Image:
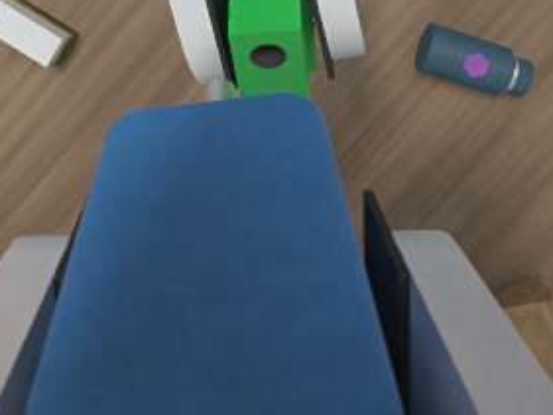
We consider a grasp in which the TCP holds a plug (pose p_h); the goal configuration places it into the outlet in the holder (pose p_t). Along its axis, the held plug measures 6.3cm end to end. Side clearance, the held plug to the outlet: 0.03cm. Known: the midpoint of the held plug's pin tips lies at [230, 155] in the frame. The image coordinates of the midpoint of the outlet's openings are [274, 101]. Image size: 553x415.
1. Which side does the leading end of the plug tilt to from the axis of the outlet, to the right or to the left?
left

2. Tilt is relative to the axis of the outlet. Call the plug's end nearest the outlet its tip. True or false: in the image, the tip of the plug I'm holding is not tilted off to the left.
False

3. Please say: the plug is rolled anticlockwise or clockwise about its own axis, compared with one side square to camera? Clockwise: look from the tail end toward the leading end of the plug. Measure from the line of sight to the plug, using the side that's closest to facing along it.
anticlockwise

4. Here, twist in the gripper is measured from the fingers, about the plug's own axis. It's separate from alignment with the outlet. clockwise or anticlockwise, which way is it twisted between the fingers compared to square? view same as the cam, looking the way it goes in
anticlockwise

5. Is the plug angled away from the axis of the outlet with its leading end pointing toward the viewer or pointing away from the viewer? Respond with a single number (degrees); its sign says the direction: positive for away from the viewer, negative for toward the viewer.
+24

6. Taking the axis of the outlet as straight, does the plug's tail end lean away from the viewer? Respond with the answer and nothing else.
no

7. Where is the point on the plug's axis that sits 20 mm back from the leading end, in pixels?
[233, 255]

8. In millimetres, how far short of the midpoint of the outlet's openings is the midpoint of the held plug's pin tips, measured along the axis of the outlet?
7.4 mm

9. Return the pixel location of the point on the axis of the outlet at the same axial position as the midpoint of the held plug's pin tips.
[275, 146]

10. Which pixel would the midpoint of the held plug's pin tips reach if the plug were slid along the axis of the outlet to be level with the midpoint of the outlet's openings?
[232, 110]
